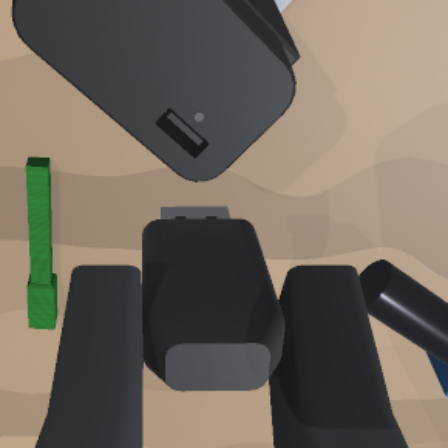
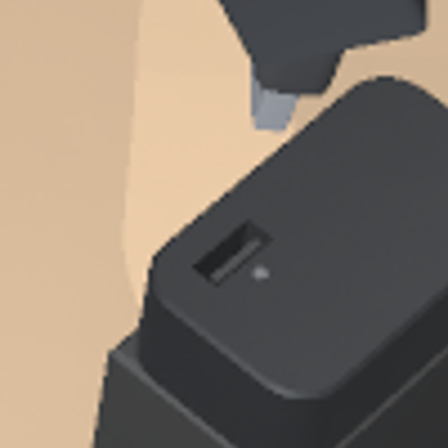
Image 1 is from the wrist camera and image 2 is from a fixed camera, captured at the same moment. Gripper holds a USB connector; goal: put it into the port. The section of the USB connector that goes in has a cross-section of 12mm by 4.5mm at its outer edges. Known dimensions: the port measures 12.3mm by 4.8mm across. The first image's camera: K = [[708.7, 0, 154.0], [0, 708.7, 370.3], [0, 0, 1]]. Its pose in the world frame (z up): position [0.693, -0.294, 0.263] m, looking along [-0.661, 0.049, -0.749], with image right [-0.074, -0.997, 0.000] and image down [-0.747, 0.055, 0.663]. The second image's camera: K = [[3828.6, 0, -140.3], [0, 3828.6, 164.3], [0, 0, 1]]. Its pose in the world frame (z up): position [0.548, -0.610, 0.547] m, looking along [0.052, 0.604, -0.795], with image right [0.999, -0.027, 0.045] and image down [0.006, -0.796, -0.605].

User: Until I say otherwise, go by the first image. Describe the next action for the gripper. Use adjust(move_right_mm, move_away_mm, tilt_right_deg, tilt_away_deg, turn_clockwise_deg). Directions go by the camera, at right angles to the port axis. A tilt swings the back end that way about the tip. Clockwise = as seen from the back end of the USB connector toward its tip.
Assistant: adjust(-0.9, 0.0, -2, 6, 42)
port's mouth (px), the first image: [182, 133]
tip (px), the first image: [193, 217]
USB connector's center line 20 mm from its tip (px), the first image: [201, 268]
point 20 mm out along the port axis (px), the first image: [185, 175]
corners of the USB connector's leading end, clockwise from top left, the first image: [160, 206], [227, 205], [226, 229], [160, 229]
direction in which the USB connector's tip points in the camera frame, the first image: [-0.02, -0.57, 0.82]
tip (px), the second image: [267, 95]
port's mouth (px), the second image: [232, 252]
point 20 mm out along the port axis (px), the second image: [250, 167]
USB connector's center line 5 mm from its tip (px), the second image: [276, 73]
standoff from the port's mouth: 36.9 mm
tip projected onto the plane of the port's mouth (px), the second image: [233, 258]
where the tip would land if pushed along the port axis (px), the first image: [186, 133]
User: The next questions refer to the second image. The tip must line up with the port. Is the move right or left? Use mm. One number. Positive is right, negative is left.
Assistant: -0.3
